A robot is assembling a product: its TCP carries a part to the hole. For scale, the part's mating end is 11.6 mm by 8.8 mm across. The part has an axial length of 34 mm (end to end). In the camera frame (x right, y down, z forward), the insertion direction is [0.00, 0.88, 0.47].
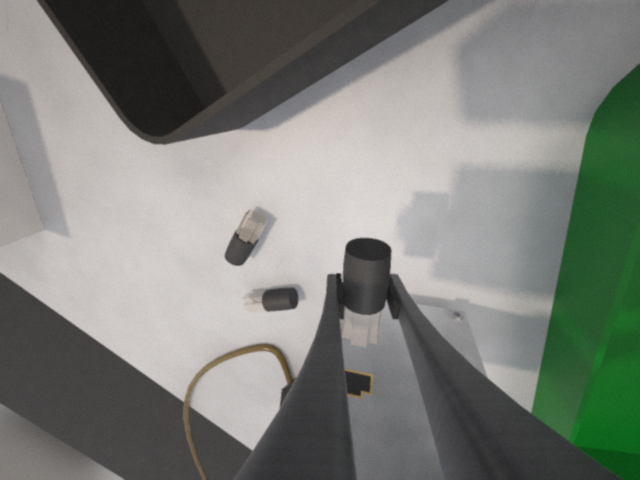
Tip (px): x=360, y=333
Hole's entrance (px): x=355, y=380
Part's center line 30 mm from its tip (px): x=367, y=260
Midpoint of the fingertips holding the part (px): x=361, y=279
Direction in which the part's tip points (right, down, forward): [0.00, 0.89, 0.46]
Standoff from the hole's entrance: 26.5 mm
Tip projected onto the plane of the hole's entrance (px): x=355, y=380
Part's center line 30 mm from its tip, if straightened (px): x=367, y=261
